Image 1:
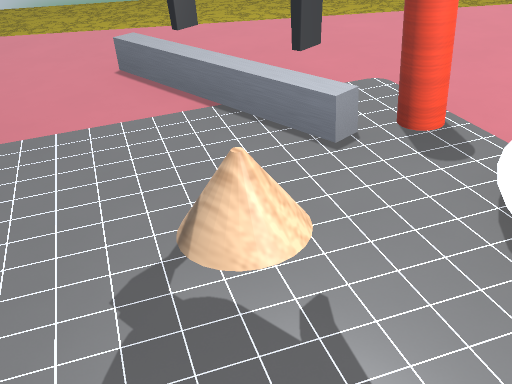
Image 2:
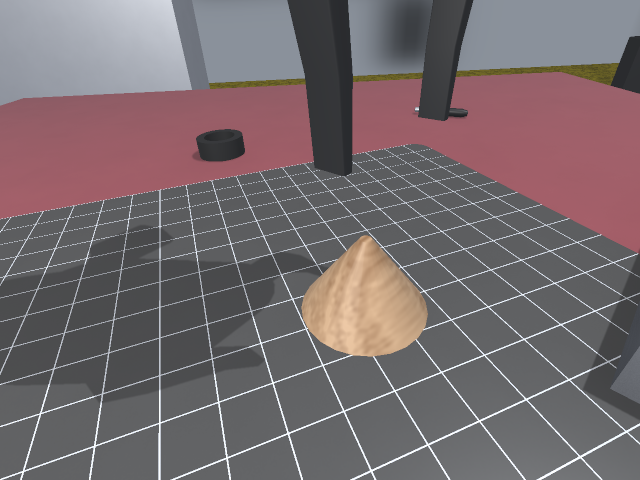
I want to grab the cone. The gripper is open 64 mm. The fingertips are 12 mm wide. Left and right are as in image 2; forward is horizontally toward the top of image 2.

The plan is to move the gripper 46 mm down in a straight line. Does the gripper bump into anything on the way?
No.
